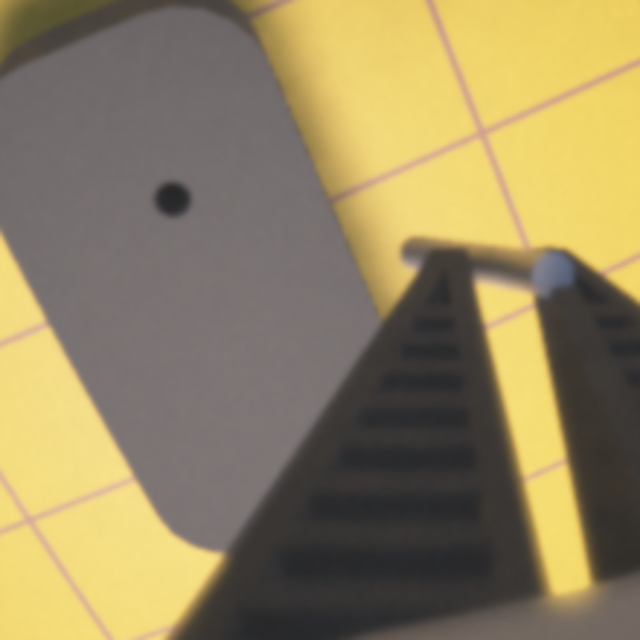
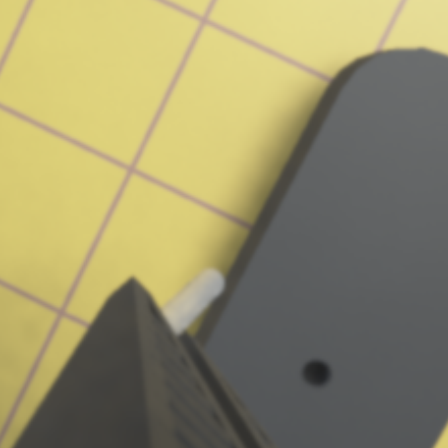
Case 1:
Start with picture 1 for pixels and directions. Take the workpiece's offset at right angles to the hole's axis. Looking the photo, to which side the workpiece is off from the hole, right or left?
Right
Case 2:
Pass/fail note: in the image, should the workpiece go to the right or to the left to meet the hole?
To the left
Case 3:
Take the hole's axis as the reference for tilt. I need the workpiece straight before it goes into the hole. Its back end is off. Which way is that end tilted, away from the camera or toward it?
Toward the camera.
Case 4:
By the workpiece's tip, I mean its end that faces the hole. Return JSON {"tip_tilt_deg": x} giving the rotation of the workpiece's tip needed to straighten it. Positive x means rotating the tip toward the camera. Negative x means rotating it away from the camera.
{"tip_tilt_deg": 16}
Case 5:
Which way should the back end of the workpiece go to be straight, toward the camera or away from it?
Away from the camera, by 16°.
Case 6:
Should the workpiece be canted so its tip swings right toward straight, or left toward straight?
Right
